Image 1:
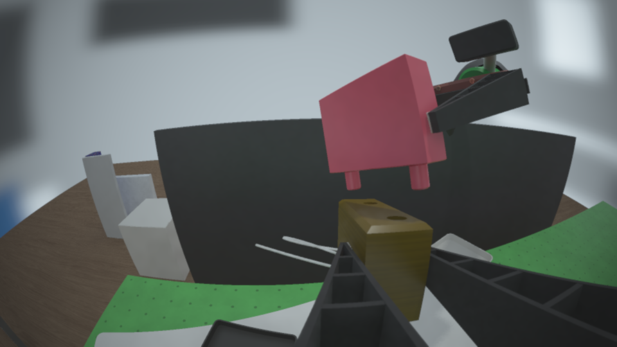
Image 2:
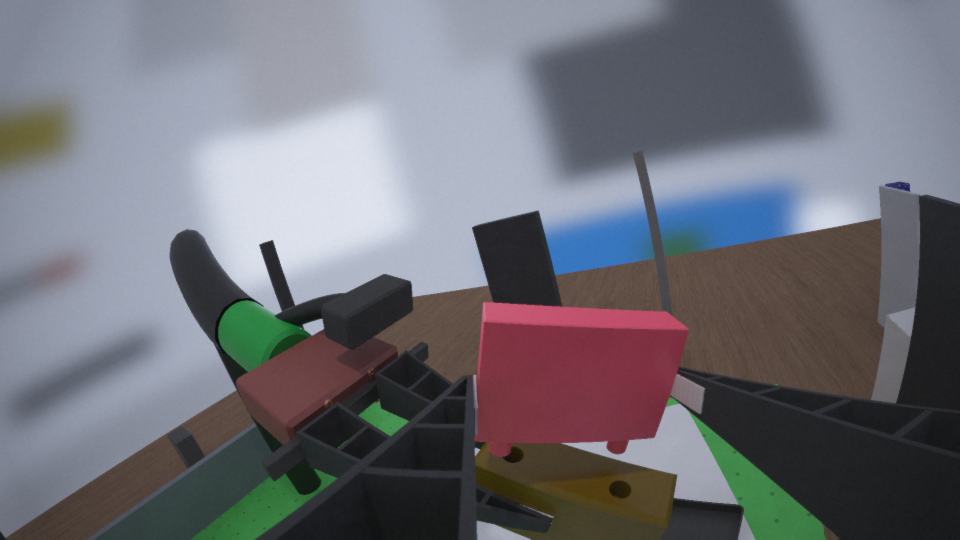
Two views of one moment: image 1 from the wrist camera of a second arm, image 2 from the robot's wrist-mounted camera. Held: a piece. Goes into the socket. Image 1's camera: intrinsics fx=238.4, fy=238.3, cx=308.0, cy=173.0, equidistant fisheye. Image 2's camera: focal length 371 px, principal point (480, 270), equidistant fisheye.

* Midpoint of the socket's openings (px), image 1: (381, 209)
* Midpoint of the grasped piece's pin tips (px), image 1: (383, 188)
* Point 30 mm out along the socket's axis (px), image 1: (382, 151)
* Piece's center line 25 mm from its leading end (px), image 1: (376, 138)
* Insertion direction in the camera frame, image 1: [0.00, 1.00, 0.02]
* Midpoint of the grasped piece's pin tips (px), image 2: (559, 451)
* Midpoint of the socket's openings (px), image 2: (565, 472)
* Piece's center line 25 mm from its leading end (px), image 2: (572, 397)
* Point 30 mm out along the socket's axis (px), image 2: (578, 420)
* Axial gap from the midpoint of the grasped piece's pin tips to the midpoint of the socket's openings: 11 mm
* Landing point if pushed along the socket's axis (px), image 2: (556, 468)
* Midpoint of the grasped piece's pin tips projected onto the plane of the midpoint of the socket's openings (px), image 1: (382, 210)
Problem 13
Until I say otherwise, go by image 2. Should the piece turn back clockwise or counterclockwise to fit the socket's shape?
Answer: clockwise
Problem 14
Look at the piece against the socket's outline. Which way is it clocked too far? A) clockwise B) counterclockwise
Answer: B
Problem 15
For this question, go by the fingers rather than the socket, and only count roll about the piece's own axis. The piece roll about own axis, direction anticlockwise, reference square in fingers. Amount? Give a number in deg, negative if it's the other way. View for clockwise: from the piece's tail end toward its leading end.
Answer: -0.9
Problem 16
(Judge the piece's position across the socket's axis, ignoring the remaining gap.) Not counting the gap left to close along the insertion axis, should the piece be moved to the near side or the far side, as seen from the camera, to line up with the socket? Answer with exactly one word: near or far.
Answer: near
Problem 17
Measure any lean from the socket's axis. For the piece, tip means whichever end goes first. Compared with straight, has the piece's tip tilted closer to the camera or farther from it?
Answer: Closer to the camera.
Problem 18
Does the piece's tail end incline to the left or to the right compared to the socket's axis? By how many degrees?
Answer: 1.3° right
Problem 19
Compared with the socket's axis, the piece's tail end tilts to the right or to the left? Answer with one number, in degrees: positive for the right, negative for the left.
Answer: 1.3
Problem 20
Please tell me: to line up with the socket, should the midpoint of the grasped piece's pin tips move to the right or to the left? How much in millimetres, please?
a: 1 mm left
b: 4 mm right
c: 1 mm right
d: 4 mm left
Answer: b
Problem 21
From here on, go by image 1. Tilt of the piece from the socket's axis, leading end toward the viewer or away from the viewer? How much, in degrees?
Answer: 2.7° away
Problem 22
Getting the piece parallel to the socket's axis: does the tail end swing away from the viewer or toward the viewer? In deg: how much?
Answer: 2.7° away
